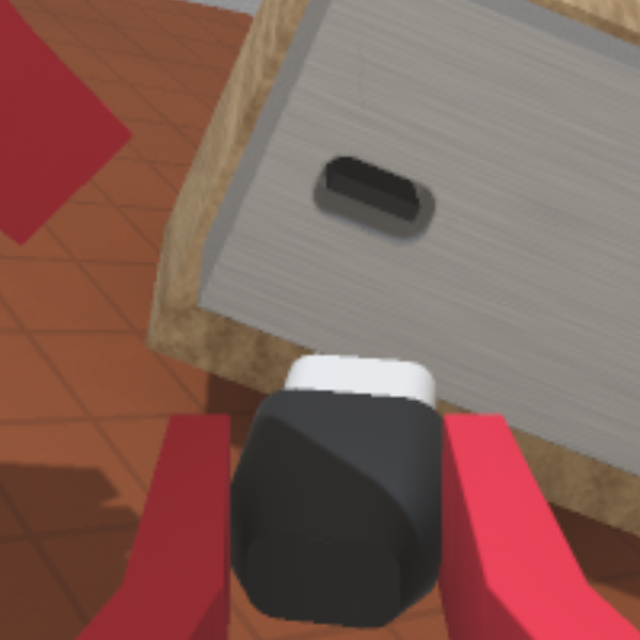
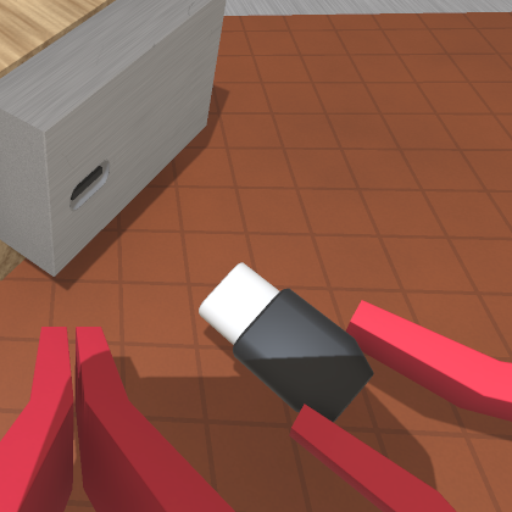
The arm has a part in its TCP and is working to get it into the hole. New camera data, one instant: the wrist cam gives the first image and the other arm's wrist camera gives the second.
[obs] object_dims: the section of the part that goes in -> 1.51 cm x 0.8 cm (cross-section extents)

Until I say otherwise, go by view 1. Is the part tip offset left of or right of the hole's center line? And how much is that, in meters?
Left, 0.005 m
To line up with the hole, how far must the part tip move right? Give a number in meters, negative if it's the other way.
0.005
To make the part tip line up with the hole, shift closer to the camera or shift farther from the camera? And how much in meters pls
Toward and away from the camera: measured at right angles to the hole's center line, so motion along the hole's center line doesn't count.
Closer, 0.005 m
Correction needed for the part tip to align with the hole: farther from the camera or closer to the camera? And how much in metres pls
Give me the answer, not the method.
Closer, 0.005 m
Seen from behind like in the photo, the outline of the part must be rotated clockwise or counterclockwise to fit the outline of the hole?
clockwise
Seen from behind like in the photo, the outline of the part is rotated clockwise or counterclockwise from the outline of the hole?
counterclockwise
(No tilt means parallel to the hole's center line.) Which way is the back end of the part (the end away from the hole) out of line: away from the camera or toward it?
Toward it
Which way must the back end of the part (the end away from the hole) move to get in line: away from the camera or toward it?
Away from the camera
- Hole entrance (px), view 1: (374, 200)
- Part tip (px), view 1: (361, 393)
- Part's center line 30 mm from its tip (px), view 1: (324, 567)
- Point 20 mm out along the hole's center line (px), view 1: (389, 264)
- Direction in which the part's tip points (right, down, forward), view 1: [0.17, -0.17, 0.97]
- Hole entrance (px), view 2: (90, 185)
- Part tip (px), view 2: (221, 288)
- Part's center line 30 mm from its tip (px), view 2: (344, 391)
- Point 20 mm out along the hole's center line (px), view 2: (157, 223)
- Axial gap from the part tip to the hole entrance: 0.038 m
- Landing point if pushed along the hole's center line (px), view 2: (86, 208)
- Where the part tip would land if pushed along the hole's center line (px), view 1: (339, 243)
